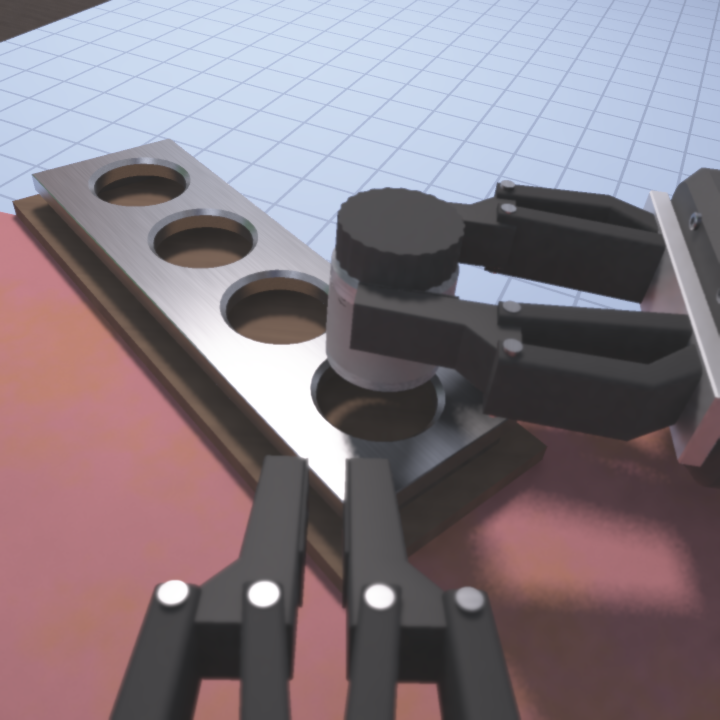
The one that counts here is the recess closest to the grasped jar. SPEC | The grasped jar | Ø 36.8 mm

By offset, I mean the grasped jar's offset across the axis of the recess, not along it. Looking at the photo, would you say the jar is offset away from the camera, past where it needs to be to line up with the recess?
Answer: Yes

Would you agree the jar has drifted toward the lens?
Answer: No
